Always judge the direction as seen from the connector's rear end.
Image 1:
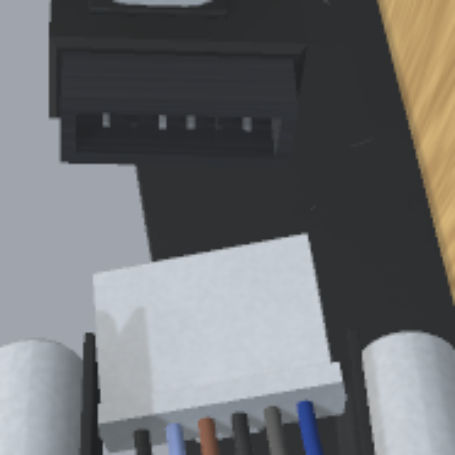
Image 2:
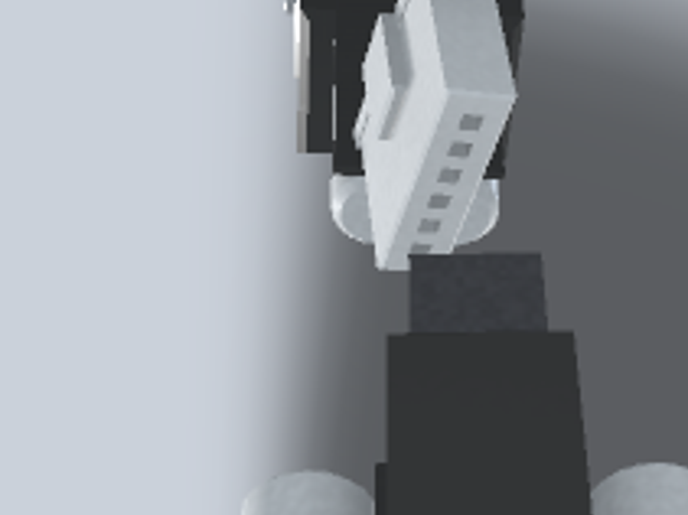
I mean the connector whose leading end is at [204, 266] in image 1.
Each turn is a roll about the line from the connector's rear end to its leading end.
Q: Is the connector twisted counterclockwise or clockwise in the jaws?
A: counterclockwise
